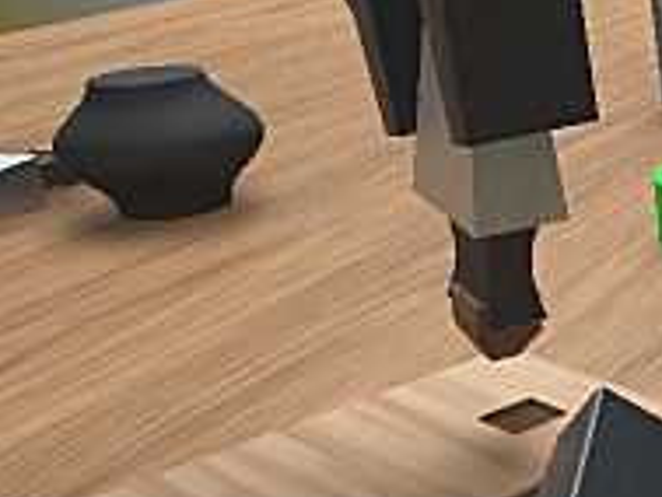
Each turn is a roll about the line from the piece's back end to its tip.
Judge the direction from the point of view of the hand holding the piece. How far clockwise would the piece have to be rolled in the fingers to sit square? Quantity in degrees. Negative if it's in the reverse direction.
2

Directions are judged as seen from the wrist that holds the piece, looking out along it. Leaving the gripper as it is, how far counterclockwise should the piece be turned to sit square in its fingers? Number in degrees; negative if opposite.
-2
